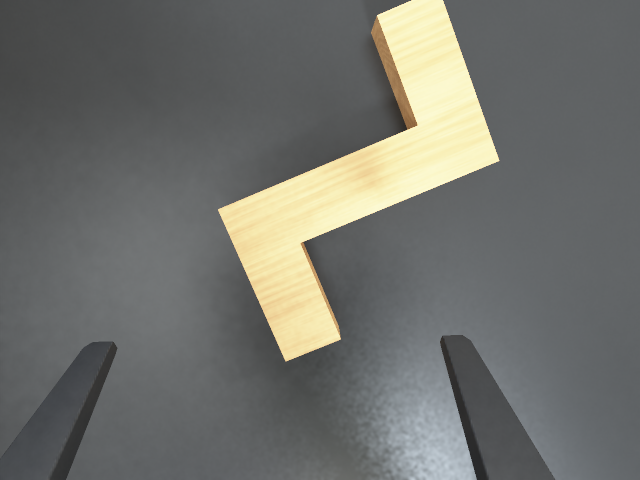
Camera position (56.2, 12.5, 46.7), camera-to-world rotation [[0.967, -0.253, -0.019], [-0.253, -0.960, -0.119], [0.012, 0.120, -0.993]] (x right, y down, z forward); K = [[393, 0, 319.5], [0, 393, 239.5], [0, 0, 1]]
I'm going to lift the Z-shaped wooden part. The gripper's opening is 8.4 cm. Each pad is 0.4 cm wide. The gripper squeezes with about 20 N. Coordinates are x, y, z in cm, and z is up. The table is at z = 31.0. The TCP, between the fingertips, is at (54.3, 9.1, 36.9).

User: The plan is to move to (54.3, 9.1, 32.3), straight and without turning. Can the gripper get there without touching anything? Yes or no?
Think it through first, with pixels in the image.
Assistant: Path of the gripper's tip: (278, 342) to (290, 295)
Height above the table: 5.9 cm to 1.3 cm
Nothing is in the way.
Answer: Yes
